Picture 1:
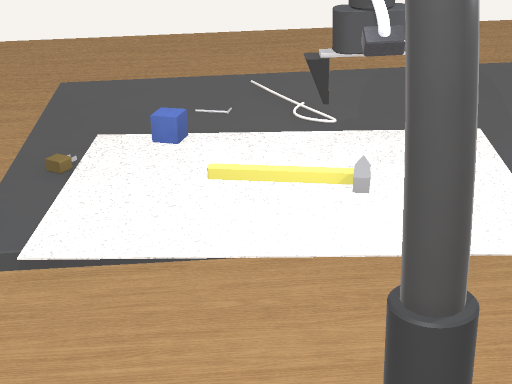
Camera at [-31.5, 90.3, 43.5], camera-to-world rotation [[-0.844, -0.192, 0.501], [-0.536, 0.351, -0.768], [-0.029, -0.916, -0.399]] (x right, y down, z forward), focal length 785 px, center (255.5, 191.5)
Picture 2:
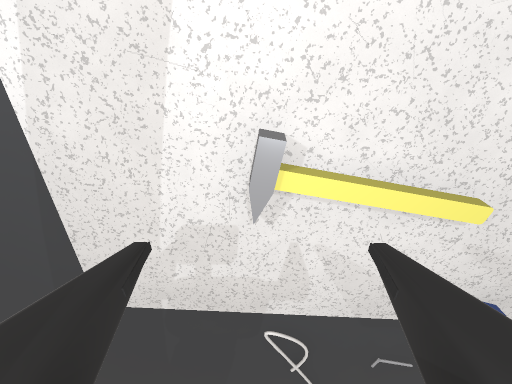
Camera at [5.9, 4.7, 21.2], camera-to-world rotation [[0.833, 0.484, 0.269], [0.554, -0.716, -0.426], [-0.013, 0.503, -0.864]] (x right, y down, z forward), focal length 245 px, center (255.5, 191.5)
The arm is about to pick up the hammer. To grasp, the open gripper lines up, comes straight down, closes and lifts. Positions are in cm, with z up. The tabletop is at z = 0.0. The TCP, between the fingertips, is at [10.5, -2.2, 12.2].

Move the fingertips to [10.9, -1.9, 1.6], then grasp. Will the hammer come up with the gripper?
Yes.

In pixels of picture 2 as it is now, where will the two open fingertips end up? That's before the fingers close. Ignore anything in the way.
[203, 160] and [327, 160]

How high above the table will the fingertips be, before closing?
1.6 cm

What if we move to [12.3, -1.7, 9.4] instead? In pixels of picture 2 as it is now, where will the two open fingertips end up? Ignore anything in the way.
[199, 220] and [378, 220]

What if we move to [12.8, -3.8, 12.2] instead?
[179, 280] and [377, 282]

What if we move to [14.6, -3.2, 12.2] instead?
[213, 287] and [407, 289]

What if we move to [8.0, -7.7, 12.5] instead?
[67, 293] and [262, 294]
